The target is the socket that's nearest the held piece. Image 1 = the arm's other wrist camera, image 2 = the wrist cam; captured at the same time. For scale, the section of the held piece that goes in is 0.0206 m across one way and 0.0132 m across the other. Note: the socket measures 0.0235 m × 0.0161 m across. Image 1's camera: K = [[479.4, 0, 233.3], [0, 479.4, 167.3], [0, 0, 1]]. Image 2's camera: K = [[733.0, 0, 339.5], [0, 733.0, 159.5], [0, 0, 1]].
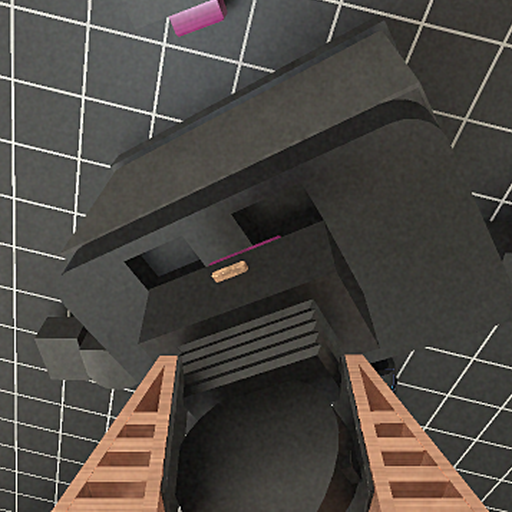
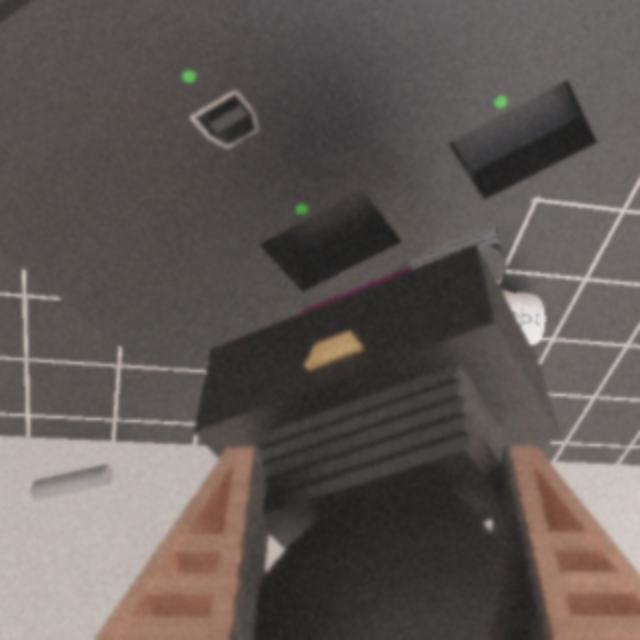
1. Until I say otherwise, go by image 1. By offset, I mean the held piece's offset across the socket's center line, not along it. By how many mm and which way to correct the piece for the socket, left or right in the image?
5.4 mm right

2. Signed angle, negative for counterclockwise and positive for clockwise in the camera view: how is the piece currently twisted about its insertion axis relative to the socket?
3.2°

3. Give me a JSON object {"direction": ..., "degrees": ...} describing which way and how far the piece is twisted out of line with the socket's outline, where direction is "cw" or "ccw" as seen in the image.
{"direction": "cw", "degrees": 3.2}

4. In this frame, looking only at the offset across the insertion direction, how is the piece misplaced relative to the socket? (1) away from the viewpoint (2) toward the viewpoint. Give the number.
1

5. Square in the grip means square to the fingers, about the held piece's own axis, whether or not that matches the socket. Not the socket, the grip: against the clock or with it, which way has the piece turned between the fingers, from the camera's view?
against

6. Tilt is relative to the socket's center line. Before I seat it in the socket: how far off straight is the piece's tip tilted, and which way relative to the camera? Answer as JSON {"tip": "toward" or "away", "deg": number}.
{"tip": "toward", "deg": 3.2}

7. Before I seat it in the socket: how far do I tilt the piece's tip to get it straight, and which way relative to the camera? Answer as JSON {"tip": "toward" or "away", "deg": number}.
{"tip": "away", "deg": 3.2}

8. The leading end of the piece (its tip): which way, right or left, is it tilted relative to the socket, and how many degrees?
Left, 5.8°

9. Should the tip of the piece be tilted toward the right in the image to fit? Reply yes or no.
yes
